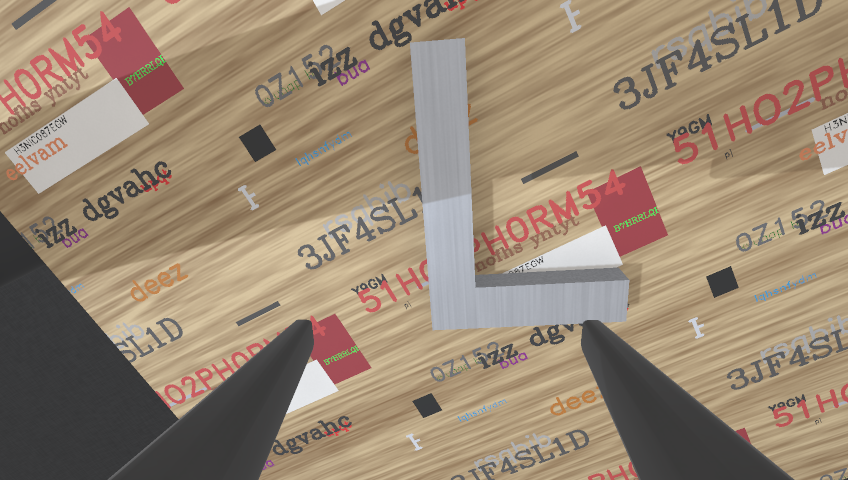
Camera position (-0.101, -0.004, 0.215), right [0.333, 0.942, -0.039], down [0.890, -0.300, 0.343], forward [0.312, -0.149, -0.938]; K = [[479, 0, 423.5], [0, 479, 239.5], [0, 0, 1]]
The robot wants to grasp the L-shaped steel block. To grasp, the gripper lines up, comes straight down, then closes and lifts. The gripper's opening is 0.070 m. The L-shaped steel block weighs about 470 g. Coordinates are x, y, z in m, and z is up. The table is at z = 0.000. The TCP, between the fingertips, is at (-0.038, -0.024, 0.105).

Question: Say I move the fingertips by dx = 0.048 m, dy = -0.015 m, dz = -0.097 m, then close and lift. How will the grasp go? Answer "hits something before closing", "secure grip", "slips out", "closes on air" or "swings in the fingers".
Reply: hits something before closing

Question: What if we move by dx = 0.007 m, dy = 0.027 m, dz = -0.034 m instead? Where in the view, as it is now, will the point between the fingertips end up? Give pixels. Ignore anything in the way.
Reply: (530, 272)

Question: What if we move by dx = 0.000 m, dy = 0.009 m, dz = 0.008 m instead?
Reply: (482, 340)

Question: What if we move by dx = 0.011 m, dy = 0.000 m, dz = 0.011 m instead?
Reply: (460, 392)
